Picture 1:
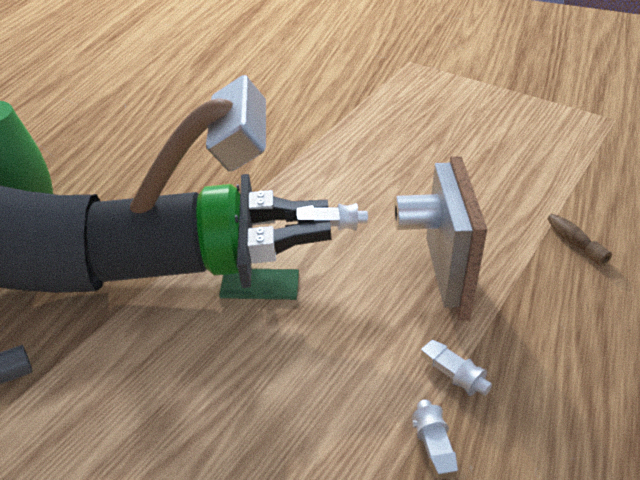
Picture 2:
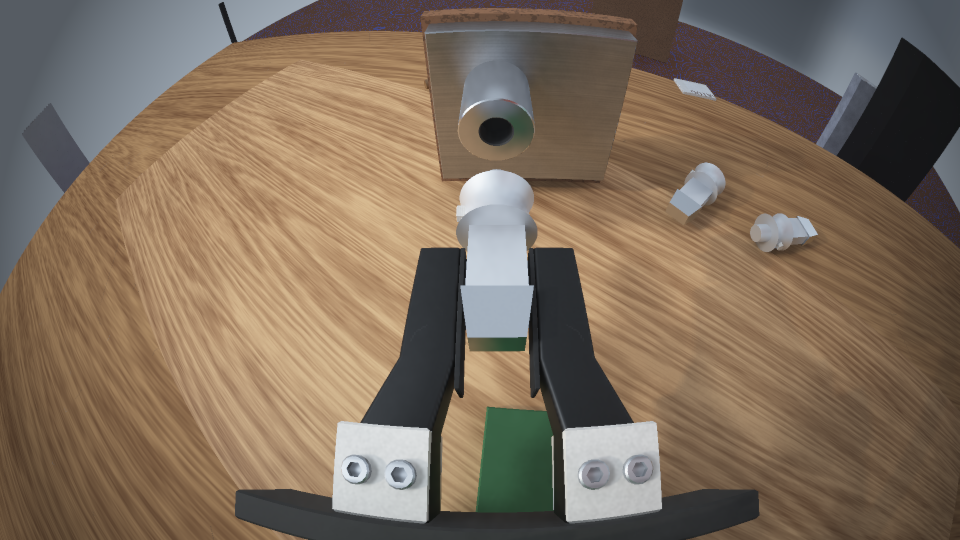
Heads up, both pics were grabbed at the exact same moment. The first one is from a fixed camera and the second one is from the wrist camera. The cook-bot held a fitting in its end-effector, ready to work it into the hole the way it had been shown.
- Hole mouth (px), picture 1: (396, 213)
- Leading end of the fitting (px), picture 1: (366, 217)
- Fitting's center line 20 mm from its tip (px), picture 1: (338, 217)
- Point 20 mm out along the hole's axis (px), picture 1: (367, 214)
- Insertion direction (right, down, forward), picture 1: [1.00, -0.04, 0.05]
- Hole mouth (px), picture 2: (496, 132)
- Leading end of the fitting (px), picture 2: (496, 181)
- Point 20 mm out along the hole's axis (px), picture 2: (496, 173)
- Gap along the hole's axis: 0.0203 m
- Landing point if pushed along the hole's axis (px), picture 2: (496, 138)
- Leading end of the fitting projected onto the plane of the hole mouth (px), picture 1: (395, 216)
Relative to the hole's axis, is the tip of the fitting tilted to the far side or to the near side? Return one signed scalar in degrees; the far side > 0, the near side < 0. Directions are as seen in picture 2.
3.1
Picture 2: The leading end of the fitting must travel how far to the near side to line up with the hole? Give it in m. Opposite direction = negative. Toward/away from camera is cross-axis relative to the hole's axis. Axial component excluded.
0.0026
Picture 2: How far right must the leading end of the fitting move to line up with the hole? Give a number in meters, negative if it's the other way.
-0.0002
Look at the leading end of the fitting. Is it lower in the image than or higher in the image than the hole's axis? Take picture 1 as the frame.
Lower
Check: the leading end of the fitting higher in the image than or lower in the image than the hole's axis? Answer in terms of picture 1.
Lower
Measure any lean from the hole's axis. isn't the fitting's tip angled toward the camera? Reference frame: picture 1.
no
